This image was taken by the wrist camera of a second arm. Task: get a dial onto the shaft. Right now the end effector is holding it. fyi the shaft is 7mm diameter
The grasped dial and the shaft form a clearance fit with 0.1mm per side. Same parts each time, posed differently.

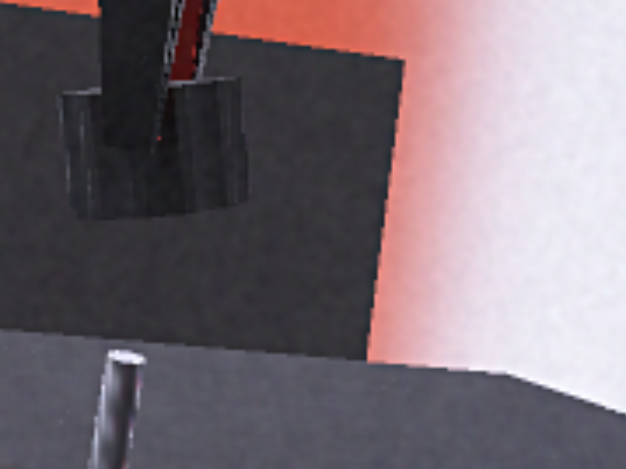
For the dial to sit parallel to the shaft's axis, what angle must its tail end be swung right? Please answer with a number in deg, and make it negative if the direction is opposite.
+16.1

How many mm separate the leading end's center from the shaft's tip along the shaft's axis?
27.7 mm

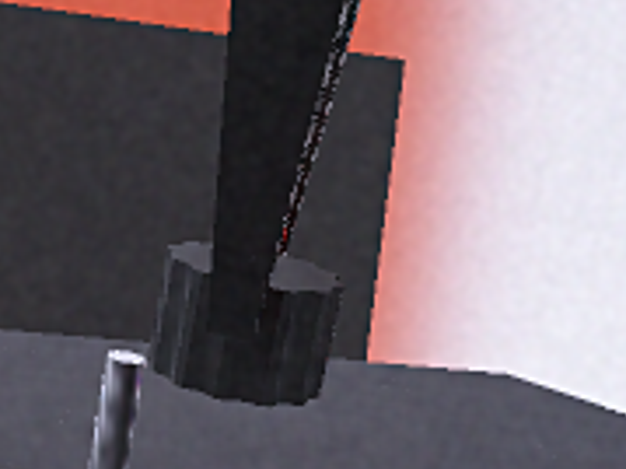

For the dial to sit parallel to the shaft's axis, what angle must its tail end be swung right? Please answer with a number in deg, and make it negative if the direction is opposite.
0.0

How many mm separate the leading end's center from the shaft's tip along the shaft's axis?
0.9 mm

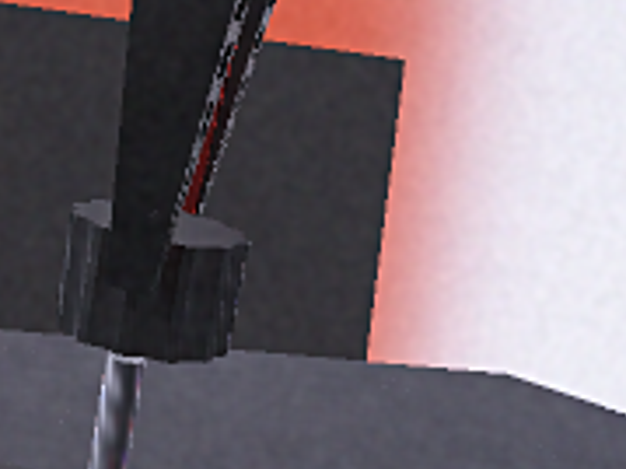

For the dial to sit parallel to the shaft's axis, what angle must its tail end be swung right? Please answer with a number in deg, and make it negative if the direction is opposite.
0.0

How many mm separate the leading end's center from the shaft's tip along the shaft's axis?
4.5 mm
